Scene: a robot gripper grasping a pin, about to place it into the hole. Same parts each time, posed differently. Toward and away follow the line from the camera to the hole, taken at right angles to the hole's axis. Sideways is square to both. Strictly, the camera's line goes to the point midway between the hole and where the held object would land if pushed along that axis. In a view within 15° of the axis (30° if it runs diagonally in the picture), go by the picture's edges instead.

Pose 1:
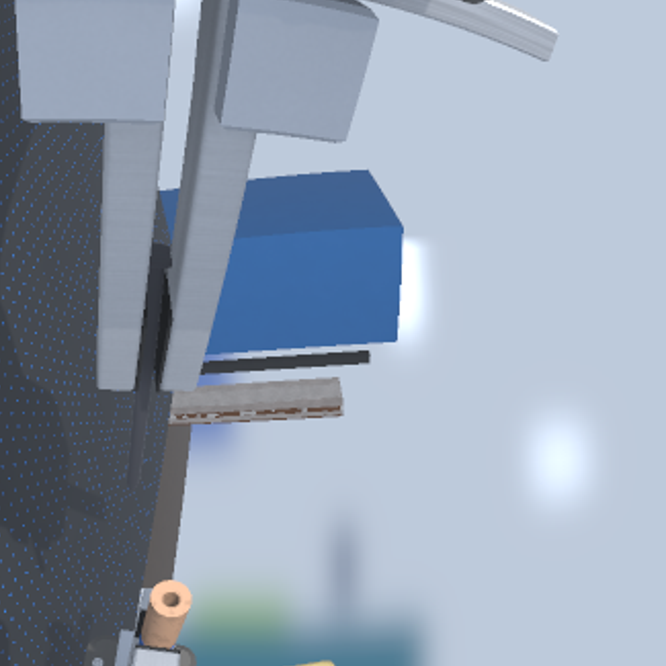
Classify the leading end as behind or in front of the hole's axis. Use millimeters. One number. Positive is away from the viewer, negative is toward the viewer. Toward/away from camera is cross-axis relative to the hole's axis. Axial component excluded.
26.8
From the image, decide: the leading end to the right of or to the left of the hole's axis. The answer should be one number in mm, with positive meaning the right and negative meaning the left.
-16.5
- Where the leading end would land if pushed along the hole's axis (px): (129,508)

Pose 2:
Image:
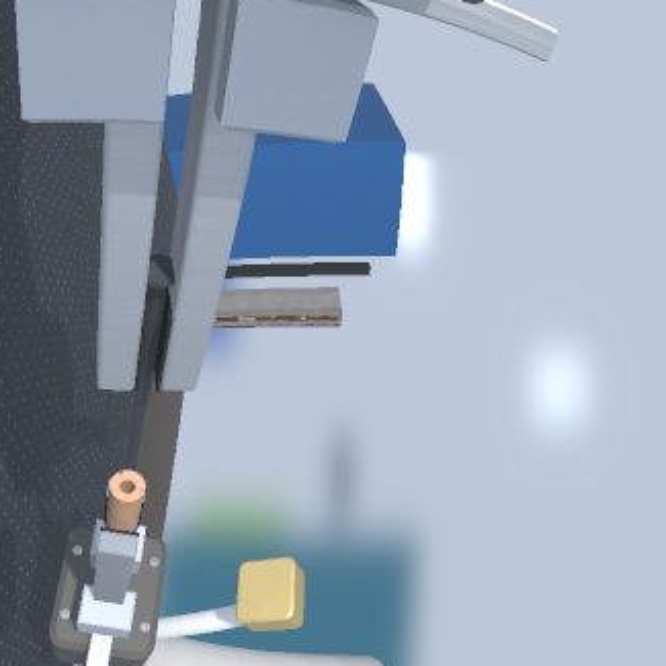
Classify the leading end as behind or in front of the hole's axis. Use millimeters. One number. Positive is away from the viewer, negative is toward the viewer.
0.0
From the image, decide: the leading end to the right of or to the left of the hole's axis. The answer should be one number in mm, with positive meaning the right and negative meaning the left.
0.0
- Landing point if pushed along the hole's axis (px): (127,485)

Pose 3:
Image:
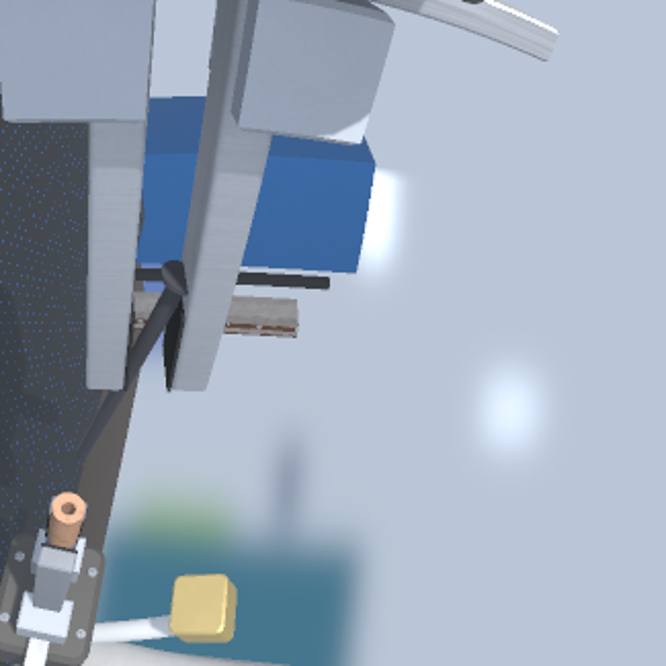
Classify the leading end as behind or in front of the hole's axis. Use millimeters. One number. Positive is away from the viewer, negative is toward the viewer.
3.1
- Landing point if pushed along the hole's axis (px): (69,499)

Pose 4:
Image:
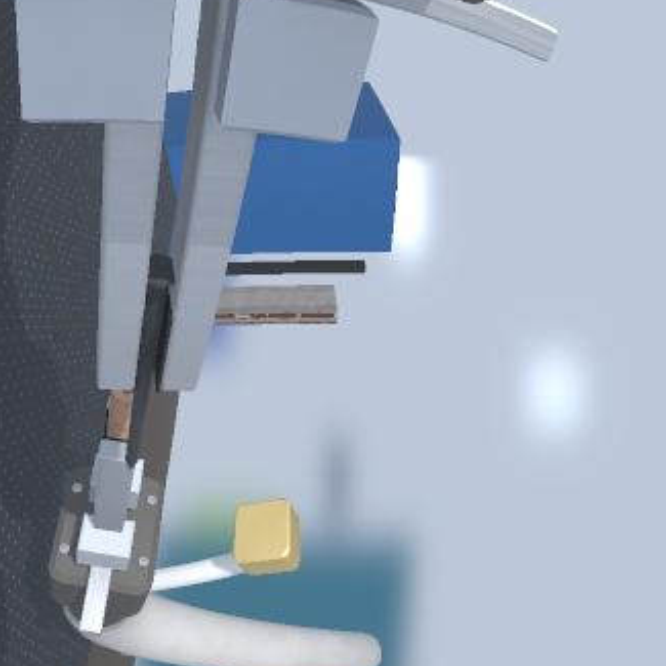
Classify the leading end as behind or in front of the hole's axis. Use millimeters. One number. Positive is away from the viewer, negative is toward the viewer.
-30.8
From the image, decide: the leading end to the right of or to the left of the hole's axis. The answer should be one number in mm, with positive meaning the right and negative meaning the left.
4.4
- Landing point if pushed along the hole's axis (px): (129,471)

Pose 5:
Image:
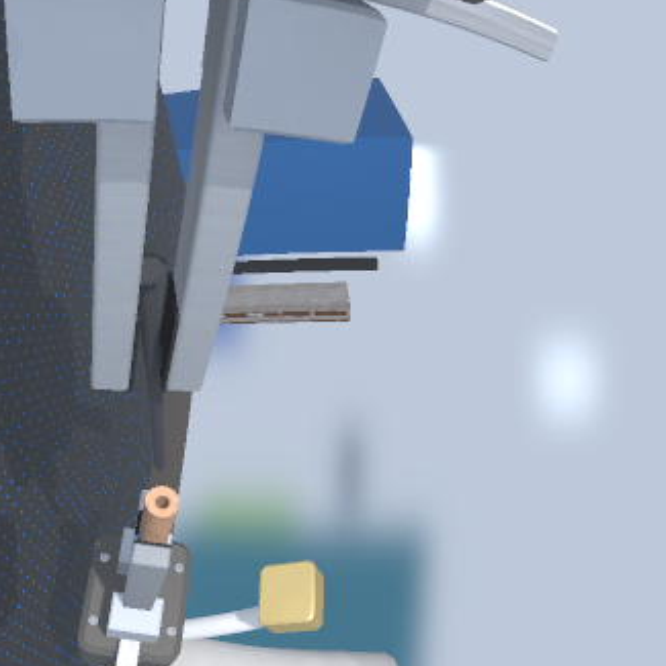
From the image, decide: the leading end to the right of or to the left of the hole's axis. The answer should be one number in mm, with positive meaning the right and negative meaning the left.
-2.8
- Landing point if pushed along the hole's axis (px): (153,500)

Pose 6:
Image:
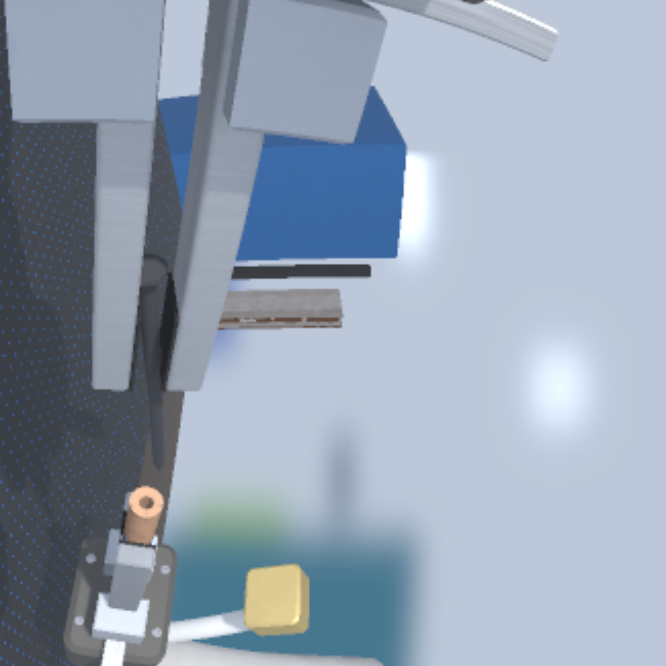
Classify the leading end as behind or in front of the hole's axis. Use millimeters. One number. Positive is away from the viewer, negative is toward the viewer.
0.6
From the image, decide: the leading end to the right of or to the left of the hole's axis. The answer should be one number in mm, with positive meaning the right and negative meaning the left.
1.6
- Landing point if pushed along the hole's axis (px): (151,501)

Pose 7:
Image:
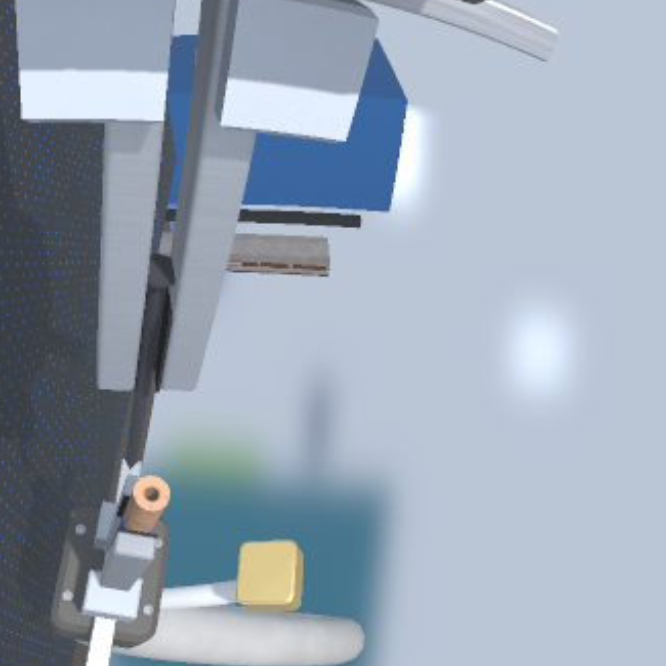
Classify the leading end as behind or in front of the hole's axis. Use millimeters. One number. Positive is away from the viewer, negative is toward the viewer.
2.9
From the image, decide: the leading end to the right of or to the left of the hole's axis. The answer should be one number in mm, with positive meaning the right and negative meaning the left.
-8.6
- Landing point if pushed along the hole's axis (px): (128,474)

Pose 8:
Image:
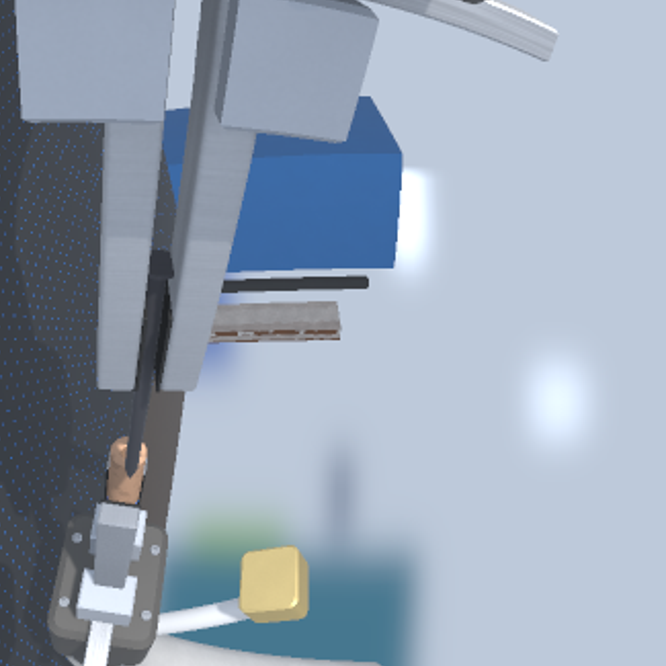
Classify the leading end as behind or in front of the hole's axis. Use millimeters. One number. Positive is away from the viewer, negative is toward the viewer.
-10.4
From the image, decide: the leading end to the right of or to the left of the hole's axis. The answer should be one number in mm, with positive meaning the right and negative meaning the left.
1.4
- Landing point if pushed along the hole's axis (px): (129,481)
